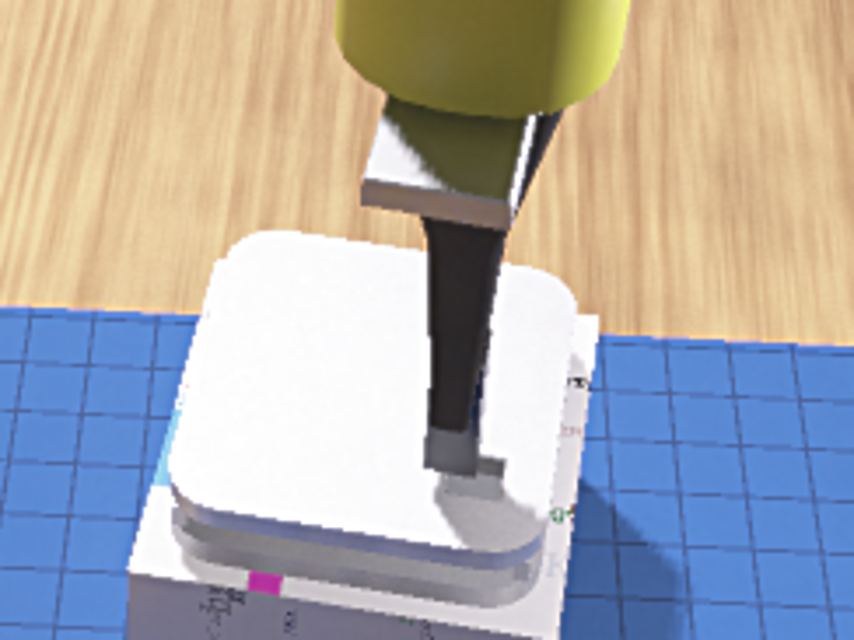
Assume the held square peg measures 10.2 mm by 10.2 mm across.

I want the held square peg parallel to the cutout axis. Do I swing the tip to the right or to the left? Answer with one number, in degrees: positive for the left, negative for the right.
0
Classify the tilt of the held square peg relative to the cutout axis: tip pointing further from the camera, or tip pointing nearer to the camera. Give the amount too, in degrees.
3 degrees further
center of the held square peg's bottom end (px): [452, 453]
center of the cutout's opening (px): [475, 475]
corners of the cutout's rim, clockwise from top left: [452, 450], [506, 459], [499, 500], [444, 491]
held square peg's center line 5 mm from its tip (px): [454, 436]
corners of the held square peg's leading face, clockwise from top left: [431, 428], [483, 437], [474, 478], [422, 469]
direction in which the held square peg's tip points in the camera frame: [-0.02, 0.78, 0.62]
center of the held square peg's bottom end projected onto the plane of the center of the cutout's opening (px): [451, 471]
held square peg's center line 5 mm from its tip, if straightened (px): [454, 435]
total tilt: 3 degrees
